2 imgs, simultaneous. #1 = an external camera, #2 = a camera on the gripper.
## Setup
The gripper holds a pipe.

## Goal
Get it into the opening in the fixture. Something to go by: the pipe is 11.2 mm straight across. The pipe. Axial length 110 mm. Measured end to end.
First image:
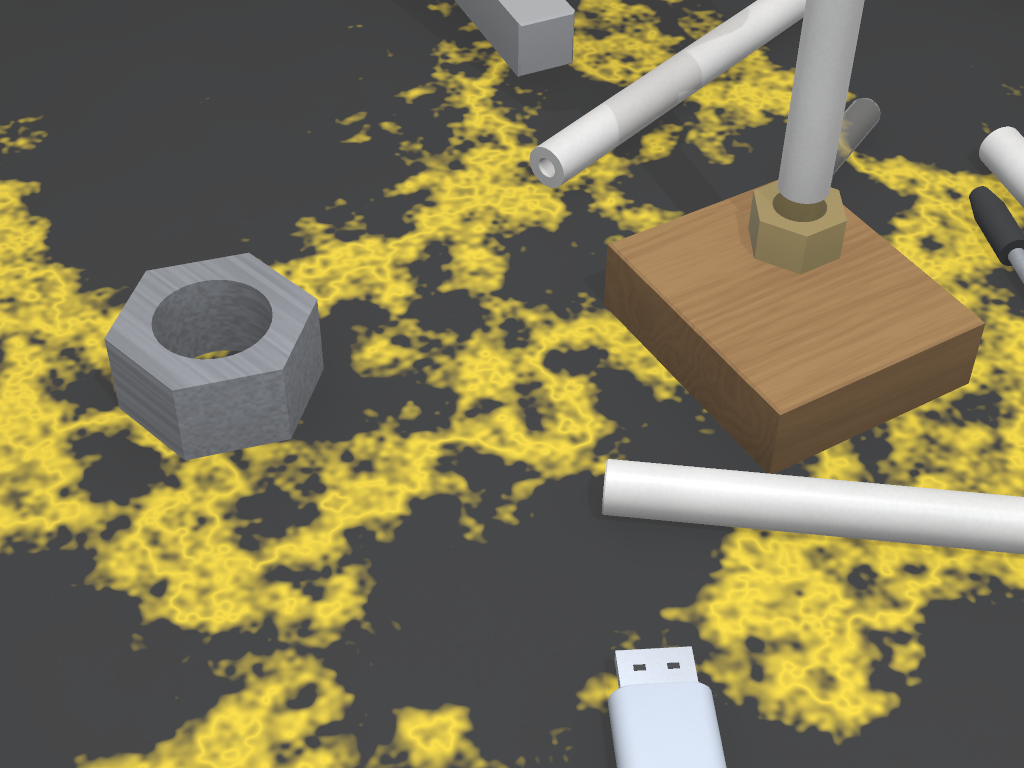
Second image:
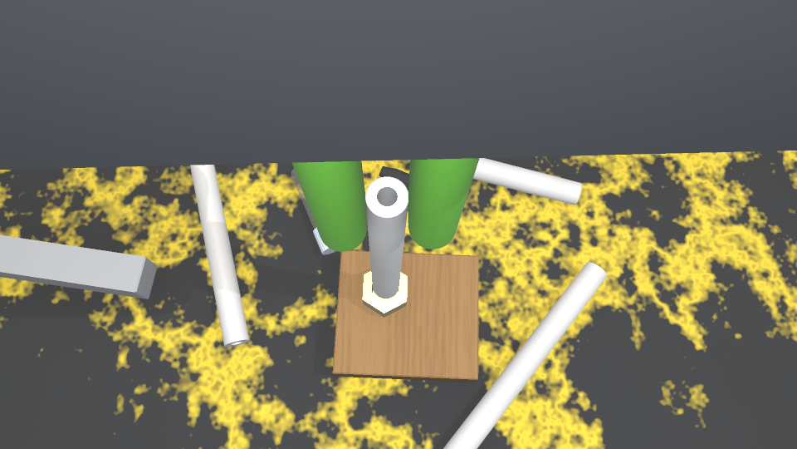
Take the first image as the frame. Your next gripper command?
It's lined up and straight, so slide it straight in.
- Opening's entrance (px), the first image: [799, 205]
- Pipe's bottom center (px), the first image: [803, 187]
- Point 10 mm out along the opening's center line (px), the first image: [805, 167]
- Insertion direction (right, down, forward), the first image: [-0.01, 0.72, 0.69]
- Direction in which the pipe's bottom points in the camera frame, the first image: [-0.01, 0.72, 0.70]
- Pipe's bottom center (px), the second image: [385, 285]
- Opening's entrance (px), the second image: [385, 287]
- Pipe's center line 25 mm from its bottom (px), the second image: [386, 272]
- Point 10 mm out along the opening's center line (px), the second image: [385, 283]
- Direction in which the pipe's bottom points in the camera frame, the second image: [-0.02, 0.30, 0.95]
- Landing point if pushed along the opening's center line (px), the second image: [385, 287]
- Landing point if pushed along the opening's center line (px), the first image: [800, 205]
